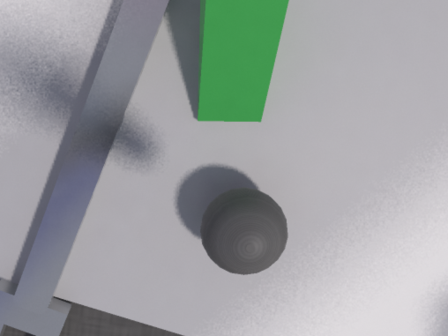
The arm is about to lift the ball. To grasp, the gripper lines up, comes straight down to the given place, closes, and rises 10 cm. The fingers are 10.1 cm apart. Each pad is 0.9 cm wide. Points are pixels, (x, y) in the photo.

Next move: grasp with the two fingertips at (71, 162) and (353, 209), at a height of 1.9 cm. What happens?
A finger catches its edge, and pushes it aside.
